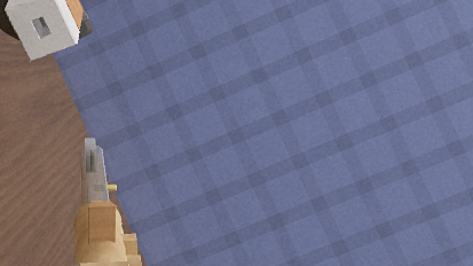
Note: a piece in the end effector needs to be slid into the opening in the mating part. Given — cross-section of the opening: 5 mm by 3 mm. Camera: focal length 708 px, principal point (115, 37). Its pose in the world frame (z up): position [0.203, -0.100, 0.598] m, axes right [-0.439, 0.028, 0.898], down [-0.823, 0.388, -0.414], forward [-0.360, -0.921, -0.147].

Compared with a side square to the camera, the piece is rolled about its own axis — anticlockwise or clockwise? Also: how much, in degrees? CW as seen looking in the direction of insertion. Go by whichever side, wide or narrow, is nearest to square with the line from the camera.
clockwise, 5 degrees
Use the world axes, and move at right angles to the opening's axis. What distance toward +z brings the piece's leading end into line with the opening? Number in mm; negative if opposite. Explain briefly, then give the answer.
Move to the right ≈ -17.4 mm, along [-0.60, 0.04, 0.80]
Move away from the viewer ≈ -30.3 mm, along [-0.80, -0.03, -0.59]
z: -17.4 × 0.8 + -30.3 × -0.59 = 4.0 mm
Final answer: +4.0
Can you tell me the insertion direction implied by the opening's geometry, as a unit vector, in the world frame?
[0.00, -1.00, 0.05]
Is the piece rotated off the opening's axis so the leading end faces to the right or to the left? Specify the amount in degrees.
left, 5 degrees
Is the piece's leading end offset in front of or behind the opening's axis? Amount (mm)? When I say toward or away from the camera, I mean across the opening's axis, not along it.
behind, 30.3 mm
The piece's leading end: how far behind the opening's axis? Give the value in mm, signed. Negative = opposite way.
+30.3
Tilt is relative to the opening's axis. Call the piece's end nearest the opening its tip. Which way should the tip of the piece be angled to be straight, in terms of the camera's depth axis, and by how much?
Toward the camera, 7°
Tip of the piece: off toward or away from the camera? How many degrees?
Away, 7°
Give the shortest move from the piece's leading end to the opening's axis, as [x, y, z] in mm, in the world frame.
[34.7, 0.2, 4.0]
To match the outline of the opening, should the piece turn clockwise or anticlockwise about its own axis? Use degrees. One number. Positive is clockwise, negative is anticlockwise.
-23
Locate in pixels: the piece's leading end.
(89, 146)
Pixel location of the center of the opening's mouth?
(41, 27)
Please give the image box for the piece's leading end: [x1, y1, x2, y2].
[84, 137, 94, 154]
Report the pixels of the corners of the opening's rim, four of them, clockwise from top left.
(31, 21), (42, 16), (50, 34), (39, 38)
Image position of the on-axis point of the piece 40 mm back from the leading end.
(98, 233)
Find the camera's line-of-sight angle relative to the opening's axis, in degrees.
24 degrees
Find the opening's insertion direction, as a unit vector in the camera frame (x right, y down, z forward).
[0.02, -0.41, 0.91]
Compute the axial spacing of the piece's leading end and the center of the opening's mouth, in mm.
1.7 mm
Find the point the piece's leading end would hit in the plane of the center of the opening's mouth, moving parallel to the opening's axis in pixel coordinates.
(90, 142)
